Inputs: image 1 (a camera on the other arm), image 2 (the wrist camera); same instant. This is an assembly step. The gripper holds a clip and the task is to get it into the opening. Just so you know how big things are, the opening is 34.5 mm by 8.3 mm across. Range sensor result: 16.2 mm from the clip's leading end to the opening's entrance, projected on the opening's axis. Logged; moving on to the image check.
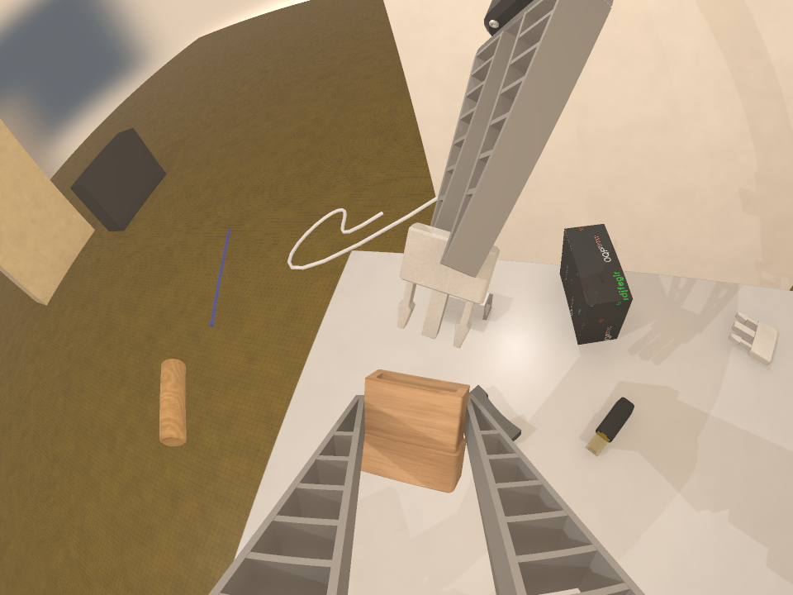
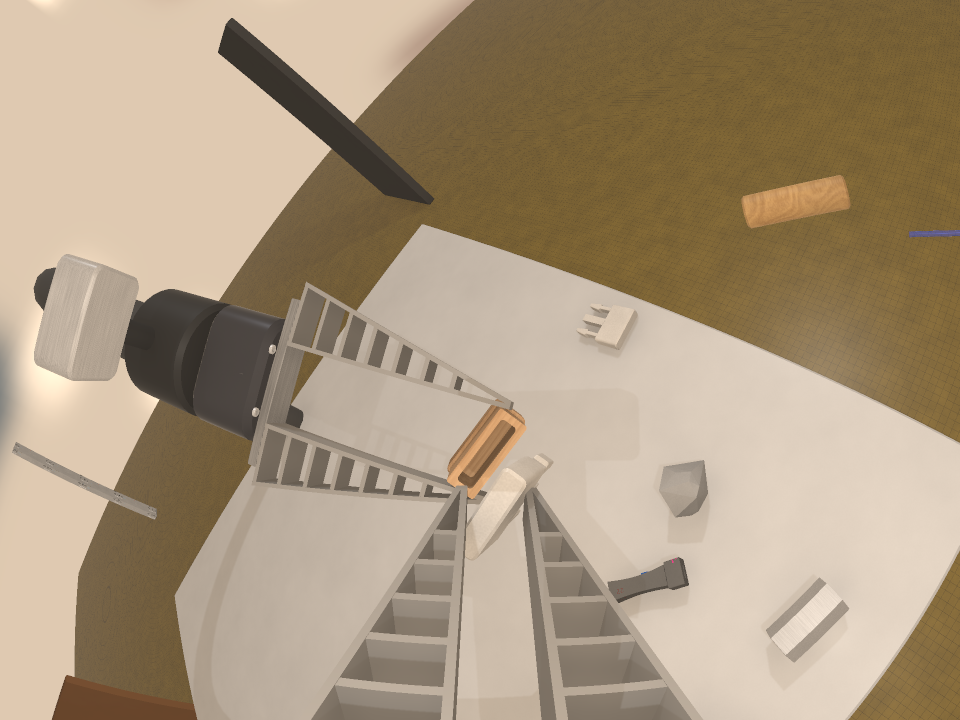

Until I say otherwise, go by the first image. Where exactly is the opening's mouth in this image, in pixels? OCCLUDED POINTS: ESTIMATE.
(417, 382)
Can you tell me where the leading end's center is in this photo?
(430, 334)
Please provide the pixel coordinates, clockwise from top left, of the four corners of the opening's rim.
(375, 377), (382, 372), (460, 386), (456, 392)
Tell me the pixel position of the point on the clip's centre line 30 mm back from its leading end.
(445, 274)
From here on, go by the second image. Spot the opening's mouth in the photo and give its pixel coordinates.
(486, 454)
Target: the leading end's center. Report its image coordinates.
(528, 484)
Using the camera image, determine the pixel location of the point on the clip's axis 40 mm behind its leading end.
(495, 511)
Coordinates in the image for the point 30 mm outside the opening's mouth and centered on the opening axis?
(487, 468)
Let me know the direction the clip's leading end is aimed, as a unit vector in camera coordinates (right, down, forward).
[0.38, -0.01, 0.93]
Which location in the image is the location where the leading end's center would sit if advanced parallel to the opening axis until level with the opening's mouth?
(525, 476)
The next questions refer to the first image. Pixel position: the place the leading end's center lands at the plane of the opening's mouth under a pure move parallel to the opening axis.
(427, 368)
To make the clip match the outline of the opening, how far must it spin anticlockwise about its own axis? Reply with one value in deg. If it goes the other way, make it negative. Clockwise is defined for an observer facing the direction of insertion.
-4.2
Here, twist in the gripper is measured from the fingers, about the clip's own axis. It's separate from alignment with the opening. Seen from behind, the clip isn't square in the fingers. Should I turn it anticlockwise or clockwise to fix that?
anticlockwise
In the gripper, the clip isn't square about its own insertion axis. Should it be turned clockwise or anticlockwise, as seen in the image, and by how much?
anticlockwise, 30.4°
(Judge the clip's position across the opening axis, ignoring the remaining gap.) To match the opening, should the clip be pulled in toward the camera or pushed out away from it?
Pulled in
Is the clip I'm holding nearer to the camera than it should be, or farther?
It's farther than it should be.
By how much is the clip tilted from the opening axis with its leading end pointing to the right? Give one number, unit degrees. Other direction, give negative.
-8.2
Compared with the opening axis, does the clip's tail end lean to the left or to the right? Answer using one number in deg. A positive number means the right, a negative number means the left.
8.2
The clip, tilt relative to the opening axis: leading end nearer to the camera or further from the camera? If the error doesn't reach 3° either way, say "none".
Further
